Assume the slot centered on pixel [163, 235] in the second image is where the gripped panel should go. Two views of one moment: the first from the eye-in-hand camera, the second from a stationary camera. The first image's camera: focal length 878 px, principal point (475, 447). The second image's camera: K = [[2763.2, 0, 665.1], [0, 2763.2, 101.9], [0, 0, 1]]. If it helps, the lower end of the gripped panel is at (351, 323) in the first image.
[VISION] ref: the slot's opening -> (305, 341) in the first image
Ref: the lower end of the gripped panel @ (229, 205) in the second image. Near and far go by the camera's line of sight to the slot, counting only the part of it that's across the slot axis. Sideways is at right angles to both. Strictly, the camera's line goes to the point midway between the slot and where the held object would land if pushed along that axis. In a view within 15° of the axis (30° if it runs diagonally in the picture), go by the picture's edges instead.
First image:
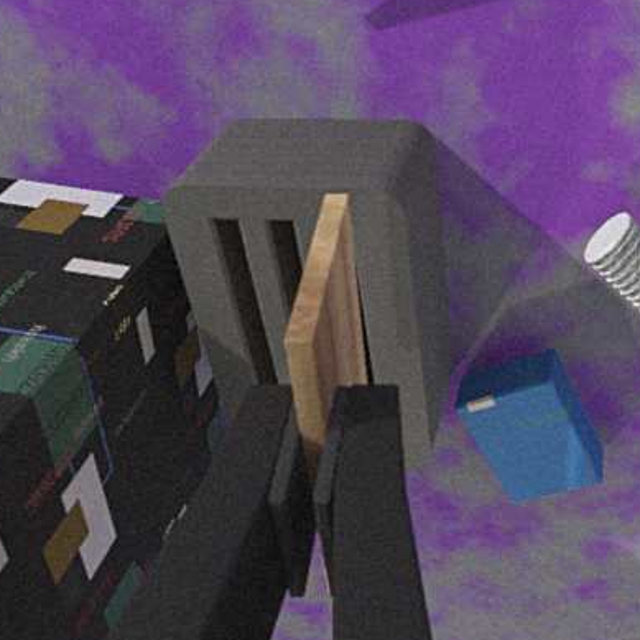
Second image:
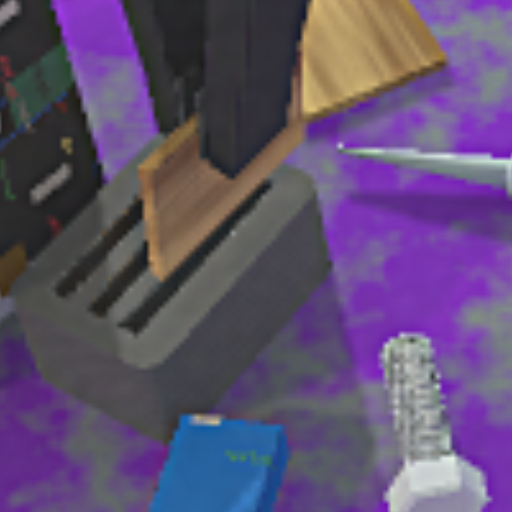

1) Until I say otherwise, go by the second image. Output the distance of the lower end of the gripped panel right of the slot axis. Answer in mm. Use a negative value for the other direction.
16.0
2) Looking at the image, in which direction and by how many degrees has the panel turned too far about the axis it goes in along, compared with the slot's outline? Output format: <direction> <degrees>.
clockwise 3
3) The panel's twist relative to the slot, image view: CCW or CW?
CW
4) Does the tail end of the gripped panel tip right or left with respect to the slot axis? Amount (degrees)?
right, 5 degrees
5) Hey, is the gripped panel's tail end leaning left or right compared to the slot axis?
right
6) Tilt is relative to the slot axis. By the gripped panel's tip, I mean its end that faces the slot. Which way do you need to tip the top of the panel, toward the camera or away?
away
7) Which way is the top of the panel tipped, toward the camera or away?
toward
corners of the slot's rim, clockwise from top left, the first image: (267, 222), (291, 222), (336, 439), (316, 438)
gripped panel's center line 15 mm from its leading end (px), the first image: (341, 375)
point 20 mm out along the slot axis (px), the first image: (273, 406)
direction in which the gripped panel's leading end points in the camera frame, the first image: [0.00, -0.66, 0.75]
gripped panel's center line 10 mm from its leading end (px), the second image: (227, 179)
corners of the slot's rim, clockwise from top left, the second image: (223, 159), (238, 167), (101, 315), (86, 307)
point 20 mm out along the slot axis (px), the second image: (148, 179)
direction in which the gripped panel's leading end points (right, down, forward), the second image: [-0.08, 0.60, 0.80]
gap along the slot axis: 8.3 mm
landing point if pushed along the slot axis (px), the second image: (235, 228)
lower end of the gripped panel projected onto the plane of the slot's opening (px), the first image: (362, 298)
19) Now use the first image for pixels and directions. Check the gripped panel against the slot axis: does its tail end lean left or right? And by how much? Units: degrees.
right, 7 degrees
